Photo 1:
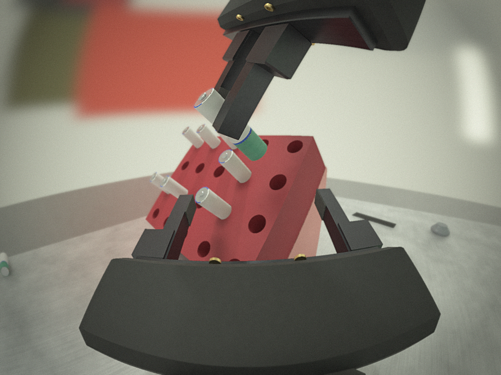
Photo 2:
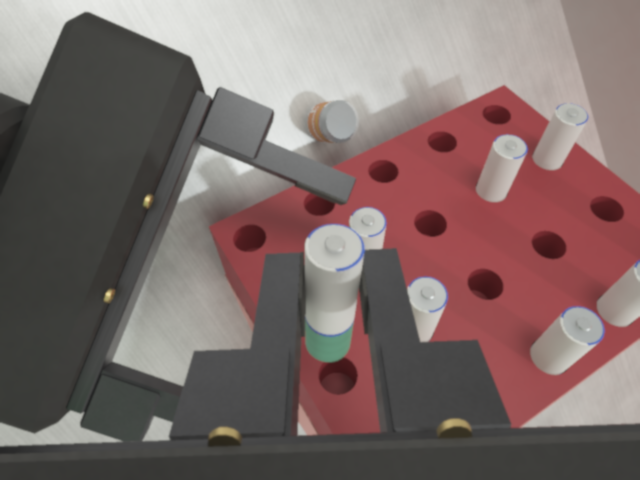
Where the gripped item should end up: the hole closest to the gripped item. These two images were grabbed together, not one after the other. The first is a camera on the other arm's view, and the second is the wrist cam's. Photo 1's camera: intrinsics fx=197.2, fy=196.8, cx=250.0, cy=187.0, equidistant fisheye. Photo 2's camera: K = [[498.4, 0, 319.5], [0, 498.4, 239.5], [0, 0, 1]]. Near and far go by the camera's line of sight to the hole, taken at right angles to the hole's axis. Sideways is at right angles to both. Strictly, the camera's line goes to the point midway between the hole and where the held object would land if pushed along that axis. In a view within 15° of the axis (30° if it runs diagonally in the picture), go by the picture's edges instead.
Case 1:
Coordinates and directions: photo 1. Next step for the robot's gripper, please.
Tilt the gripped item's tail end 5 deg to the right, pivoting on its tip. Move the gripped item 1.8 mm to the left and 3.7 mm away from the viewer. Then push it straight in.

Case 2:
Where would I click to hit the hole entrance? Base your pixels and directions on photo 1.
(277, 182)

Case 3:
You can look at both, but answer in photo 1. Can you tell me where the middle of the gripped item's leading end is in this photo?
(258, 152)

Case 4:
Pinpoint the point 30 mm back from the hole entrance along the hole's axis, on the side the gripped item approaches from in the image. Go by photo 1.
(259, 158)

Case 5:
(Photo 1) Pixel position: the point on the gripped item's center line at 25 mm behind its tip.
(233, 126)

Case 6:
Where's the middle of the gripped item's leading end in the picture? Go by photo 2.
(327, 341)

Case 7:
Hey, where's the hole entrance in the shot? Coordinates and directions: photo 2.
(338, 375)

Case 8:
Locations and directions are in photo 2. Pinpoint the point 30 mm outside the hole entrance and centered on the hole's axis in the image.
(339, 346)

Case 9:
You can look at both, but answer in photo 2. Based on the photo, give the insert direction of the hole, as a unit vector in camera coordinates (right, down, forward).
[0.02, 0.55, 0.84]

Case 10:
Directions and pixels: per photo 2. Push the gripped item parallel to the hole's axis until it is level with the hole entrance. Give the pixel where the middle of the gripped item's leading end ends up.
(328, 379)

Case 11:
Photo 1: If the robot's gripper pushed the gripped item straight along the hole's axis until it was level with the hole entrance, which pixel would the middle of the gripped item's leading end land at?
(281, 183)
